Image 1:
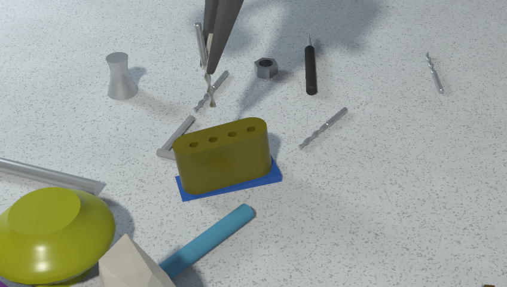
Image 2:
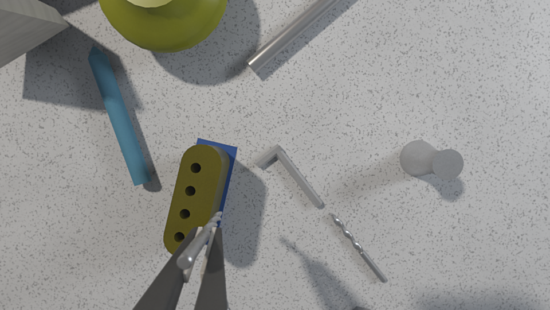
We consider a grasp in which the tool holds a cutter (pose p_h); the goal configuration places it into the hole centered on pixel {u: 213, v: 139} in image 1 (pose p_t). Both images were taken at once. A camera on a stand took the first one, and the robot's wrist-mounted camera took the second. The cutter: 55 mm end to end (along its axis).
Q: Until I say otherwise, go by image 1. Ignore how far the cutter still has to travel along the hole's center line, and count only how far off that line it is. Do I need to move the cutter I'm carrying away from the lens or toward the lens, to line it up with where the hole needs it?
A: I need to move it toward the lens.

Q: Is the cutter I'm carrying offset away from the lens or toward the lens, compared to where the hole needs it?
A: It's offset away from the lens.

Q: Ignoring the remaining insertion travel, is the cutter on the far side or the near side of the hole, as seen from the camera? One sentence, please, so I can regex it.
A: It is on the far side.

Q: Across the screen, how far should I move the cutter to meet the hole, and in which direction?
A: 3.5 mm to the left
